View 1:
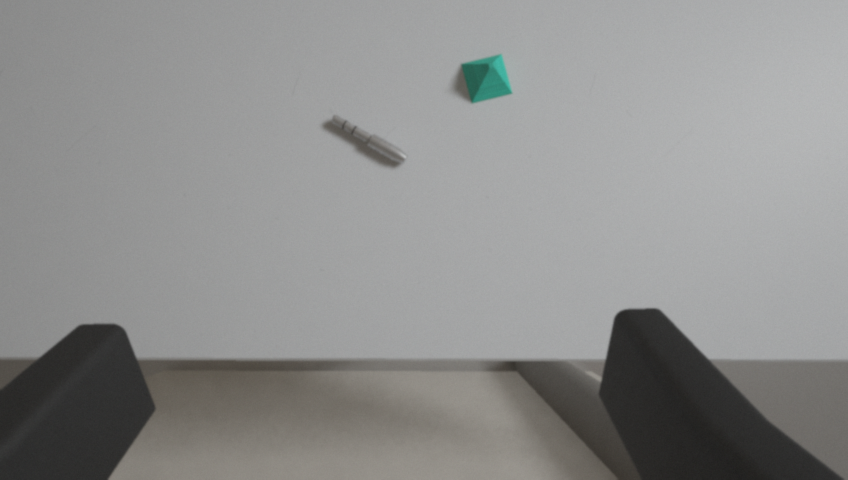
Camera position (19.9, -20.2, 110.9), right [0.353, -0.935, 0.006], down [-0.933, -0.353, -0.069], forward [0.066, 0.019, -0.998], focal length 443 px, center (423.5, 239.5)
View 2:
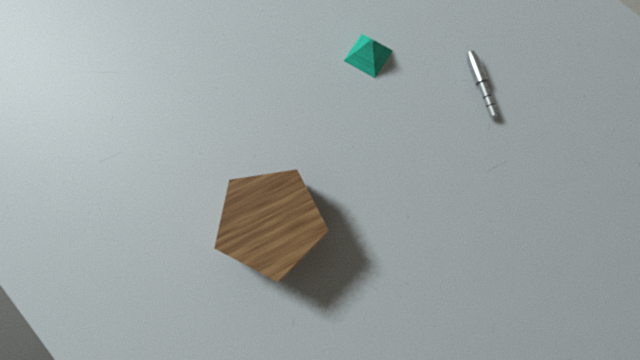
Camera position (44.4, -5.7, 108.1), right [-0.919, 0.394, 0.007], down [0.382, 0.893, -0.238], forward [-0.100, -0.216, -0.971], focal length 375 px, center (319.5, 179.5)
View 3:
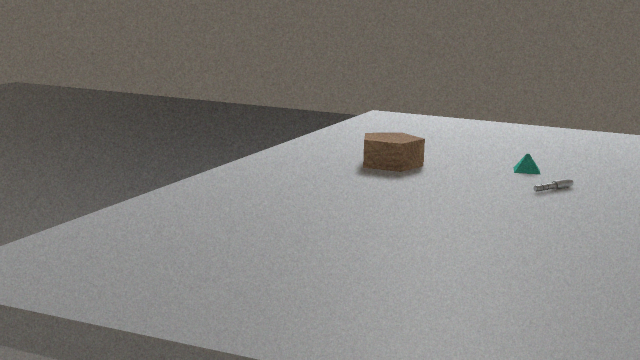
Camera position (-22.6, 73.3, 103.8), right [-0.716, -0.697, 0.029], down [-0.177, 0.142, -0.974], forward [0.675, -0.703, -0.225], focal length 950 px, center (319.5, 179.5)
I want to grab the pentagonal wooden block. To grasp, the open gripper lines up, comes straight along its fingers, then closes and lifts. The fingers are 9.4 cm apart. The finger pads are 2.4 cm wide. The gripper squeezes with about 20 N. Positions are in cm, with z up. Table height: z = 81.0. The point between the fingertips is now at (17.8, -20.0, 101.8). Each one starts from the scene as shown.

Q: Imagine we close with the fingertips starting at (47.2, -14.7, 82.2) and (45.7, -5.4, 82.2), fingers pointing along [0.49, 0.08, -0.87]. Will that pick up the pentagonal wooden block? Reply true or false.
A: true

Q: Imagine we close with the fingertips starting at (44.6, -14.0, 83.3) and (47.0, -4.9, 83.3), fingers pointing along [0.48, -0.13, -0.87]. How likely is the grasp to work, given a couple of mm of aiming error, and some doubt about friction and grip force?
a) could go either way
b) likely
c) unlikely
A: b

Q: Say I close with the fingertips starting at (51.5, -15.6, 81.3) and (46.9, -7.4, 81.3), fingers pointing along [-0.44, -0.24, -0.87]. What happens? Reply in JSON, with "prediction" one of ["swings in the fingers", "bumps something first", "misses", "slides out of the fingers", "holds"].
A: {"prediction": "bumps something first"}

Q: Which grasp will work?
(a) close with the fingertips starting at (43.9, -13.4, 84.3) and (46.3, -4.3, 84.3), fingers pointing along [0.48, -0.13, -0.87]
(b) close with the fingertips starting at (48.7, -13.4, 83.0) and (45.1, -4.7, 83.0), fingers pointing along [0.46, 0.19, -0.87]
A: (b)
